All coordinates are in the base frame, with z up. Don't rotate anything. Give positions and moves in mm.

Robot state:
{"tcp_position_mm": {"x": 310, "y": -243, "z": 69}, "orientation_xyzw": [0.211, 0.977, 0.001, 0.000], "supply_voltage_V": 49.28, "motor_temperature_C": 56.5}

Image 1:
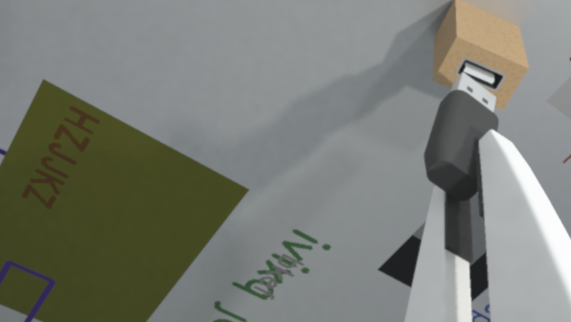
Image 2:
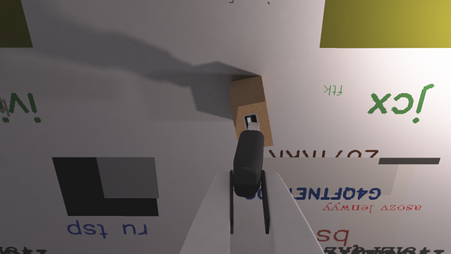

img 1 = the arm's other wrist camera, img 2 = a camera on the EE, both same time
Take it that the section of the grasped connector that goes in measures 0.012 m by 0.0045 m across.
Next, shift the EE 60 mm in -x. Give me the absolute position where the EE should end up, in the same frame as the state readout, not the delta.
{"x": 250, "y": -243, "z": 69}
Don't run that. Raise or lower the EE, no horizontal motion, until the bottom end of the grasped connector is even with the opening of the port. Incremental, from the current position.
{"x": 0, "y": 0, "z": -11}
